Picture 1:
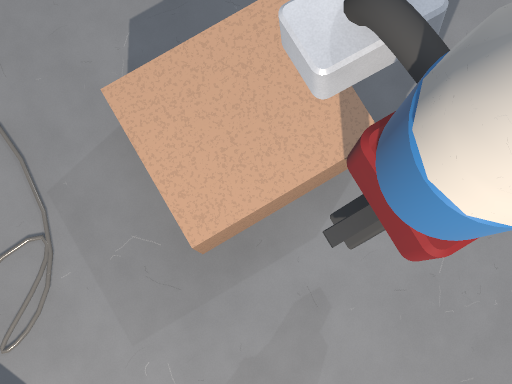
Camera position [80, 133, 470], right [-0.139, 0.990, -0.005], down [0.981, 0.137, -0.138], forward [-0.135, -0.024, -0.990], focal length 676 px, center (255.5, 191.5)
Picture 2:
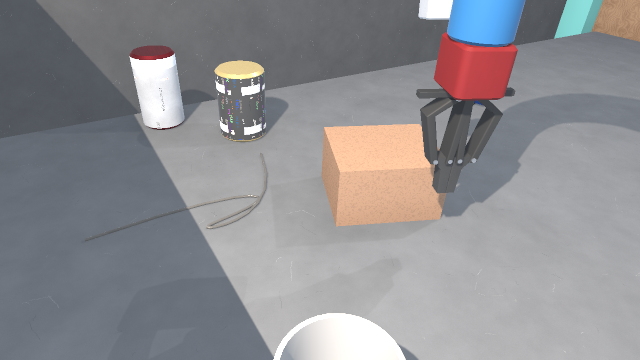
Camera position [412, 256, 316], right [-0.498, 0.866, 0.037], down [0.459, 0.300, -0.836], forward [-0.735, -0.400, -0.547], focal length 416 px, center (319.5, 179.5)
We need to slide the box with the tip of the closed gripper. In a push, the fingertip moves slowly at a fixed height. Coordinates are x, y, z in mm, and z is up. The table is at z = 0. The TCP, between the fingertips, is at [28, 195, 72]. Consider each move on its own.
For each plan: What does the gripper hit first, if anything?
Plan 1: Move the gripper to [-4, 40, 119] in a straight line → Nothing
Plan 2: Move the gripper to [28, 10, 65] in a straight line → The box
